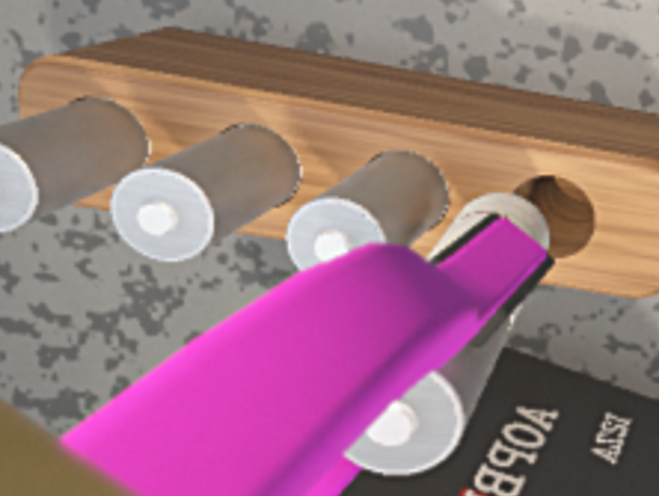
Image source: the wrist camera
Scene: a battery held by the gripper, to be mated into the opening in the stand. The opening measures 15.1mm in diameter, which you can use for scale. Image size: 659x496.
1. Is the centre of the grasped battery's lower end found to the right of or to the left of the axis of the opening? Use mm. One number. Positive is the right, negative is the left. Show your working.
Leading end at [502, 234], opening at [550, 217]
Gap along the axis ≈ 10.4 mm
Pushed straight in, it lands at [523, 211]
Its miss has a component of 26.5 px to the left
Scale that way ≈ 5.97 px/mm
Offset = 26.5 / 5.97 = 4.4 mm
Answer: -4.4
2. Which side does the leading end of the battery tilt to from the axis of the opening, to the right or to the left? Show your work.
Leading end at [502, 234]
50 mm back along its center line: [393, 419]
If it were straight, that would be at [344, 412]
The difference has a component of 45.8 px to the right
At about 9.46 px/mm, that's 45.8 / 9.46 = 4.8 mm
Its tail end leans asin(4.8 / 50) = 6° that way, so its leading end points to the left
Answer: Left
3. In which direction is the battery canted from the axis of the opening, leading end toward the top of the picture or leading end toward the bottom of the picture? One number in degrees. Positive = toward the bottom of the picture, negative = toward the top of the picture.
-1
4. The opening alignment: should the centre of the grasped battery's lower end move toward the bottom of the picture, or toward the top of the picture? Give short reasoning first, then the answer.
Leading end at [502, 234], opening at [550, 217]
Gap along the axis ≈ 10.4 mm
Pushed straight in, it lands at [523, 211]
Its miss has a component of 6.5 px toward the top of the picture
Scale that way ≈ 5.6 px/mm
Offset = 6.5 / 5.6 = 1.2 mm
Answer: Down
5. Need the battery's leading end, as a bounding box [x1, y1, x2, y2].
[455, 192, 549, 276]
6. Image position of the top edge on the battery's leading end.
[498, 192]
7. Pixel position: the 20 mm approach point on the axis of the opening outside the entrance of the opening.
[511, 266]
